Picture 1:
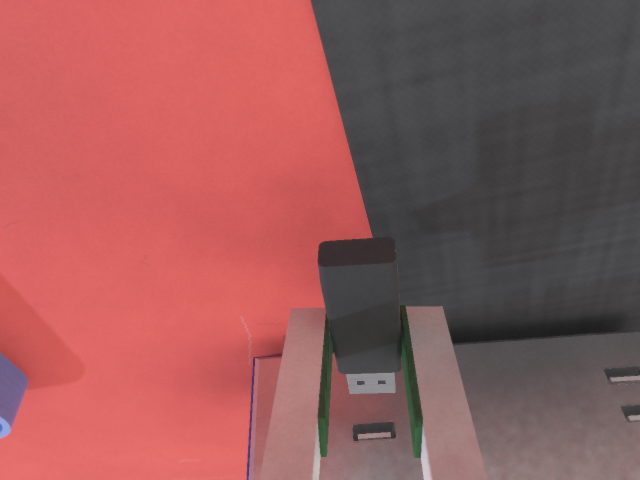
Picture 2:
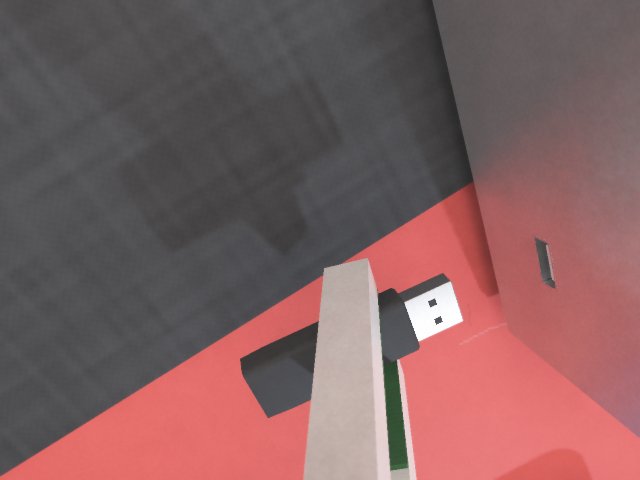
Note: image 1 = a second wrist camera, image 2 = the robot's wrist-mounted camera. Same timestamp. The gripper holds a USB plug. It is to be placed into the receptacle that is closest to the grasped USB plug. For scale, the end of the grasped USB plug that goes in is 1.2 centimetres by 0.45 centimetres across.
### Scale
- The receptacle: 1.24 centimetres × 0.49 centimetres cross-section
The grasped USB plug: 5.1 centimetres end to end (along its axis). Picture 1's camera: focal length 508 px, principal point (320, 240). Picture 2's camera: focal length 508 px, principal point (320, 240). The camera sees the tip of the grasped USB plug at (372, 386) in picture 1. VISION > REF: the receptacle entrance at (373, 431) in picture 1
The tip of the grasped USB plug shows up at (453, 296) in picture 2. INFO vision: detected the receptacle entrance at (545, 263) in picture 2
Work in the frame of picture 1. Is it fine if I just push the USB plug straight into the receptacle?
Not yet. Swing the USB plug's tail end 3° right and 3° towards the camera, pivoting on its tip. Twist it 4° counterclockwise, as seen from its tail end. Move the USB plug 3.0 mm towards the camera. Then guide it straight in.
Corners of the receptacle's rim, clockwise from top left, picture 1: (352, 424), (394, 421), (396, 438), (353, 441)
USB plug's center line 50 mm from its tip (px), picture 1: (356, 255)
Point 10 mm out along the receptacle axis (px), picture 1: (373, 416)
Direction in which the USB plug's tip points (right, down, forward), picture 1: [0.13, 0.71, 0.69]
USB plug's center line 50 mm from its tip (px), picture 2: (258, 386)
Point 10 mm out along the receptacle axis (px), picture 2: (507, 280)
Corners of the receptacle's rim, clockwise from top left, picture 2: (534, 237), (547, 243), (556, 289), (542, 281)
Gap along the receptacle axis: 22.5 mm
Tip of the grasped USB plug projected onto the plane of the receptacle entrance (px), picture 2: (537, 259)
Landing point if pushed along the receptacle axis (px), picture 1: (372, 421)

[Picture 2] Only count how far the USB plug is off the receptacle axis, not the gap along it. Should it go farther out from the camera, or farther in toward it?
Farther in toward the camera, 2.5 mm.

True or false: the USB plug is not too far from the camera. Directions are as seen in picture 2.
False
